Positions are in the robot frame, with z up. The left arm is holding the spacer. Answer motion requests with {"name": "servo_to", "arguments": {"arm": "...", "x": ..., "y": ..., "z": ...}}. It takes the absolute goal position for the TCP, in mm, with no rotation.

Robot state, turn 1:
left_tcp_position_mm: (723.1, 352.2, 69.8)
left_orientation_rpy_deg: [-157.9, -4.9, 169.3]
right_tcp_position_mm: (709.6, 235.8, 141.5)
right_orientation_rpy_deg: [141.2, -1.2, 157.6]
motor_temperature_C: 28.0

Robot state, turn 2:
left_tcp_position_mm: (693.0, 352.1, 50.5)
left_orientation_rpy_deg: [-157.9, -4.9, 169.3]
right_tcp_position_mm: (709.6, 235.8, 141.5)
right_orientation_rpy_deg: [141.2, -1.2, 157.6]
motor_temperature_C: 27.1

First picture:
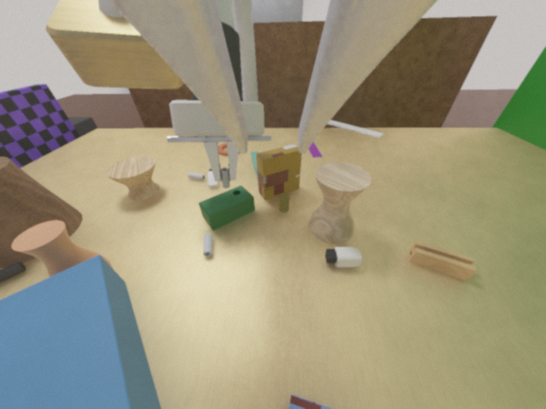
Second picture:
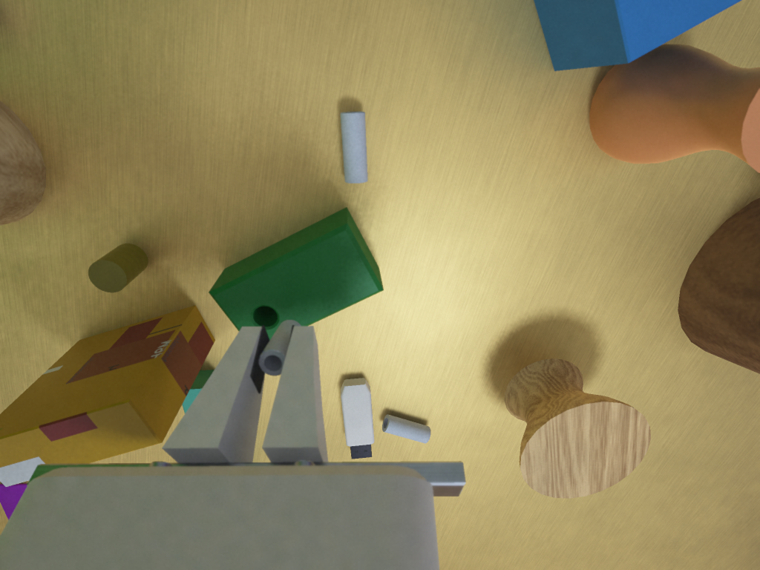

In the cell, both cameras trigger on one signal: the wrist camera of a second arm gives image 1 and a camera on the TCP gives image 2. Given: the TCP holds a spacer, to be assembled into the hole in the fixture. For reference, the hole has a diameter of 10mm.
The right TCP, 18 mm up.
{"name": "servo_to", "arguments": {"arm": "right", "x": 709.6, "y": 235.8, "z": 159.5}}
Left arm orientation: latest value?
[-157.9, -4.9, 169.3]
